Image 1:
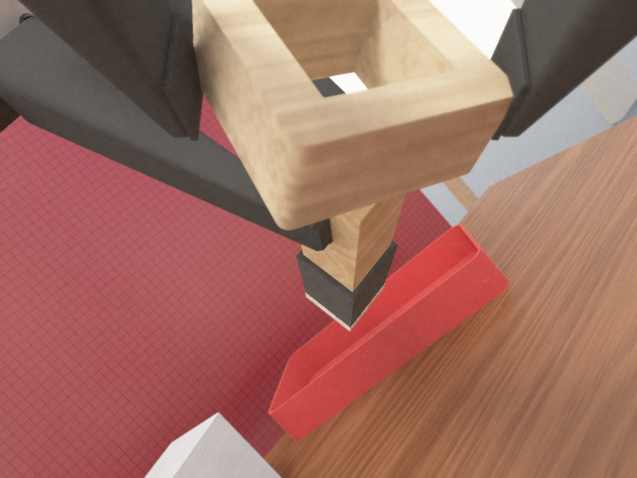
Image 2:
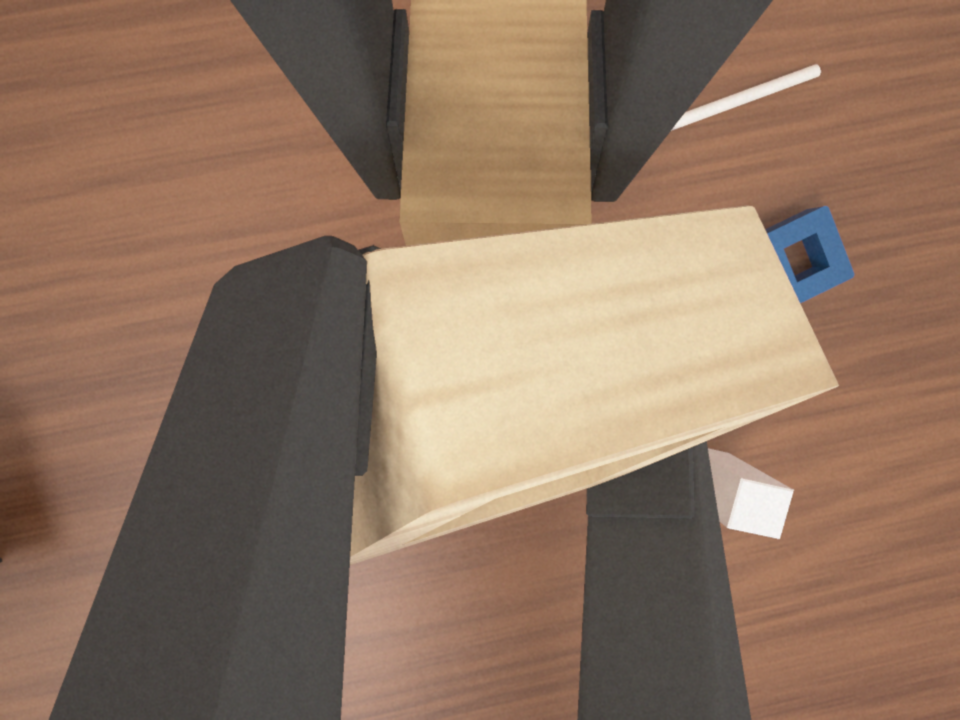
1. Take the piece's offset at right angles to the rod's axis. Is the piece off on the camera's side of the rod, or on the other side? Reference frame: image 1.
the other side
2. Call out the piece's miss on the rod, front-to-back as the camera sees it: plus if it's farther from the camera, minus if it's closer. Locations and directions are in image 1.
+3.4 mm
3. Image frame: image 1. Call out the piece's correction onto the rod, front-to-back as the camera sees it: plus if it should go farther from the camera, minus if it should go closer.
-3.4 mm
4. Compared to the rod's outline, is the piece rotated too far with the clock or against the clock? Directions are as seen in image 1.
with
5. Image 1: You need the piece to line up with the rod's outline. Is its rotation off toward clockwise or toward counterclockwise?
It's off toward clockwise.
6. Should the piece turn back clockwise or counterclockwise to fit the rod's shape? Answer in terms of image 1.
counterclockwise
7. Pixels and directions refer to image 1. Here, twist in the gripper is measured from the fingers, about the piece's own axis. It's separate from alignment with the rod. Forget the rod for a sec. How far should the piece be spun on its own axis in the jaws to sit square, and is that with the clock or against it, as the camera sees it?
30 degrees with the clock
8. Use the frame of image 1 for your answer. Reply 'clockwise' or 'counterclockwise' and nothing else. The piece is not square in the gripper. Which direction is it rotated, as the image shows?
counterclockwise
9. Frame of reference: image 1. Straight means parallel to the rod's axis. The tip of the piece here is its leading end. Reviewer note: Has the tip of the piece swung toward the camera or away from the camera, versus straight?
The tip has swung 16° toward the camera.
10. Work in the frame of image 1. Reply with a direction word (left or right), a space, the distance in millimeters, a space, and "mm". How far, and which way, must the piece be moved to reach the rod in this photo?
right 4.6 mm
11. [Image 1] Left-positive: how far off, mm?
4.6 mm
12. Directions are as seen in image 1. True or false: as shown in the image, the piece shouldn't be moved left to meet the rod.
True
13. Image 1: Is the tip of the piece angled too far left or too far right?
Too far left
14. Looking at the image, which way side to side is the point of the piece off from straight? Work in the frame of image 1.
Left
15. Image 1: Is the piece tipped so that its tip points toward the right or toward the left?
Its tip points toward the left.
